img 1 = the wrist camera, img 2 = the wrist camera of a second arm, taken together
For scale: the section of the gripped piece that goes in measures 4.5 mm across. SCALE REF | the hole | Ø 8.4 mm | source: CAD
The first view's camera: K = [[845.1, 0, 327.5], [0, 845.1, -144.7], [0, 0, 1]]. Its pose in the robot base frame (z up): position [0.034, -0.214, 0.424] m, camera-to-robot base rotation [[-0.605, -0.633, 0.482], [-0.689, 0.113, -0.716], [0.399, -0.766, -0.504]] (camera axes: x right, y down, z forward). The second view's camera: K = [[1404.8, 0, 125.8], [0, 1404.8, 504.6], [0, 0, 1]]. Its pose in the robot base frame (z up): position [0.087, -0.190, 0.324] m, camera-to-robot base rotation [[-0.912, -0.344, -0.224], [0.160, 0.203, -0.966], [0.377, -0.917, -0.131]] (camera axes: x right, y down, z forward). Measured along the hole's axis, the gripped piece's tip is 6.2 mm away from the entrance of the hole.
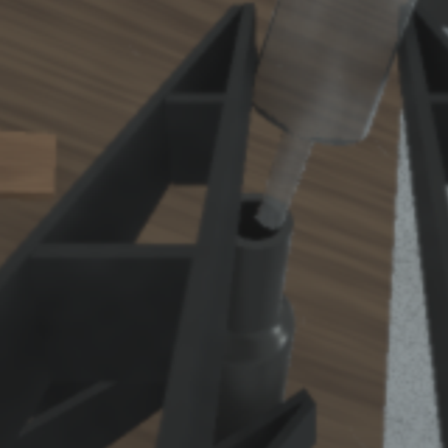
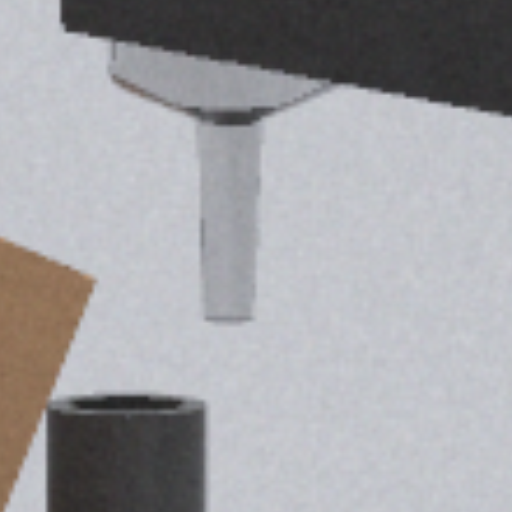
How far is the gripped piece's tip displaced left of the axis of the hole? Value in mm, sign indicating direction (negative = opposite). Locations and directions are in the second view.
-7
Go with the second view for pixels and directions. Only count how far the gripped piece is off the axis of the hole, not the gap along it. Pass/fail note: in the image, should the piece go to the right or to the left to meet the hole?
To the left
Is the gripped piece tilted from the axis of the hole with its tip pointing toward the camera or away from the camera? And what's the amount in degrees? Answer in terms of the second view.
toward, 12°
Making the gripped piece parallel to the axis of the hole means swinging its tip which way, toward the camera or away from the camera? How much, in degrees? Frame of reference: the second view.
away, 12°
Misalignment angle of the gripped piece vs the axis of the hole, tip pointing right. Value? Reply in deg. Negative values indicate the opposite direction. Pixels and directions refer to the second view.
0
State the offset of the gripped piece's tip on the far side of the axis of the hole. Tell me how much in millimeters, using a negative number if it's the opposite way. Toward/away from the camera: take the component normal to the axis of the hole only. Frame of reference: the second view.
-2
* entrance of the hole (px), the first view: (254, 219)
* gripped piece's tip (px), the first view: (269, 220)
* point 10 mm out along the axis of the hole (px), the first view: (262, 161)
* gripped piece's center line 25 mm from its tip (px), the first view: (327, 53)
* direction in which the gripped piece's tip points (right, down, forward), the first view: [-0.31, 0.94, 0.16]
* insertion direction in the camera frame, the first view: [-0.14, 0.95, 0.28]
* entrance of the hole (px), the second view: (126, 403)
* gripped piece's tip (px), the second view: (228, 319)
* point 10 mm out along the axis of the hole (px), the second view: (126, 261)
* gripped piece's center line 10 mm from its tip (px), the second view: (229, 174)
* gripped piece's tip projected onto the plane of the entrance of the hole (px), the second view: (226, 409)
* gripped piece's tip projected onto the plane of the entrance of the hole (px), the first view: (264, 257)
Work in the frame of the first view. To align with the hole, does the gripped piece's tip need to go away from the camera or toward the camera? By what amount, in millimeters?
away, 7 mm
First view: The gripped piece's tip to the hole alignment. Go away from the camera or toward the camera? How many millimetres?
away, 7 mm
